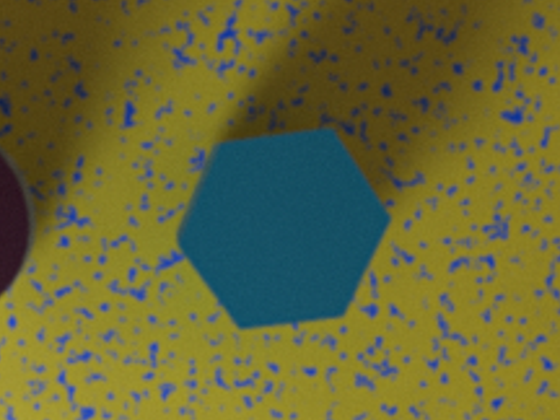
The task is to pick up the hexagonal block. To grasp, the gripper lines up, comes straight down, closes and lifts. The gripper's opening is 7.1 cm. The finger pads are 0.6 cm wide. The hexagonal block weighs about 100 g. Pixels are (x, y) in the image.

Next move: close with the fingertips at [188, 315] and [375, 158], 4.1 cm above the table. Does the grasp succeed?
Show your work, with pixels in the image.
Way in: clear.
The fingers overlap it by 0.3 cm from their tips.
Width at the pads: 5.5 cm
Once gripped, the pads press on it head-on.
Weight: about 100 g
Center of mass: [275, 226], 0.1 cm horizontally from the middle of where it's gripped
The pads can hold that.
Answer: Yes
